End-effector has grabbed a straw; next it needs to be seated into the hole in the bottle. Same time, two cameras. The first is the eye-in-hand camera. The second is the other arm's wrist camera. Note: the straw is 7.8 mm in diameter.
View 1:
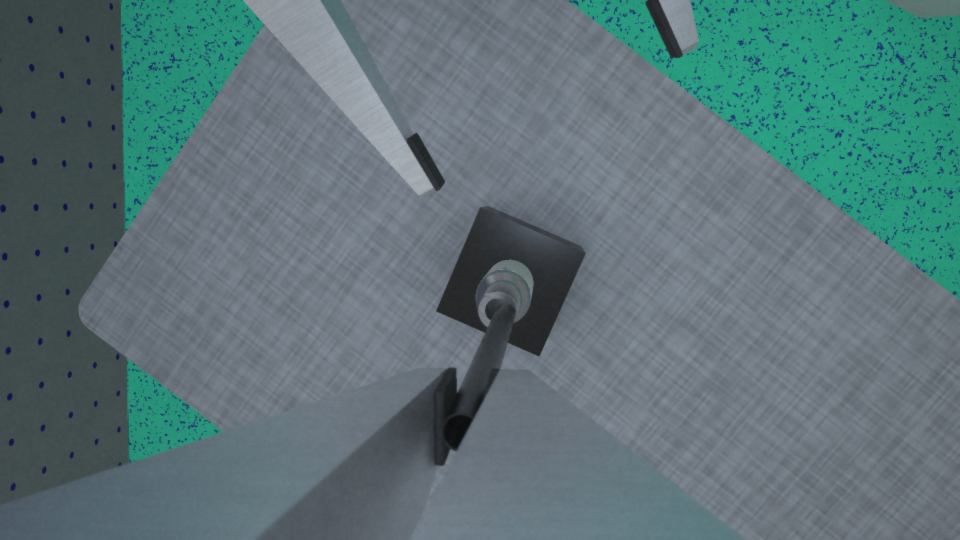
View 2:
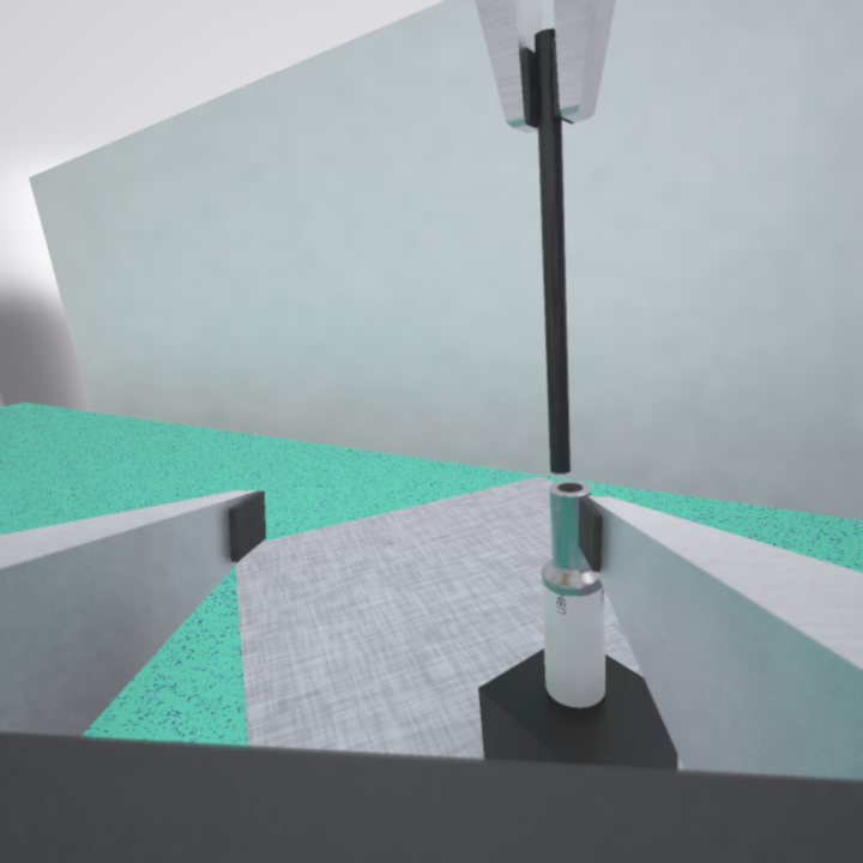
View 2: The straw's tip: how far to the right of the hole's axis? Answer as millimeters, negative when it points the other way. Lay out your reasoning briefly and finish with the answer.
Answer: Tip at (560,470), hole at (570,487)
Gap along the axis ≈ 6.5 mm
Pushed straight in, it lands at (560,486)
Its miss has a component of 9.1 px to the left
Scale that way ≈ 2.69 px/mm
Offset = 9.1 / 2.69 = 3.4 mm
Answer: -3.4

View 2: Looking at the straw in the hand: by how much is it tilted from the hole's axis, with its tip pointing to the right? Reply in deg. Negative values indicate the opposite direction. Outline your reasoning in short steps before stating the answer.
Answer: Tip at (560,470)
50 mm back along its center line: (556,339)
If it were straight, that would be at (556,339)
The difference has a component of 0.0 px to the left
At about 2.88 px/mm, that's 0.0 / 2.88 = 0.0 mm
Its back end leans asin(0.0 / 50) = 0° that way
Answer: 0
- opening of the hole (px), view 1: (497,310)
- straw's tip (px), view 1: (505,313)
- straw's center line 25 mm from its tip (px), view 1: (501,324)
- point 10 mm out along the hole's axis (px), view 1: (495,314)
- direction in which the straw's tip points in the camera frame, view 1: [0.09, -0.11, 0.99]
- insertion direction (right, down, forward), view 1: [0.09, -0.11, 0.99]
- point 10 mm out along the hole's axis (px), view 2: (569,462)
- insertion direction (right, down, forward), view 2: [0.09, 0.96, 0.27]
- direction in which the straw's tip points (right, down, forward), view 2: [0.09, 0.96, 0.27]
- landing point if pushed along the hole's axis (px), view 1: (506,310)
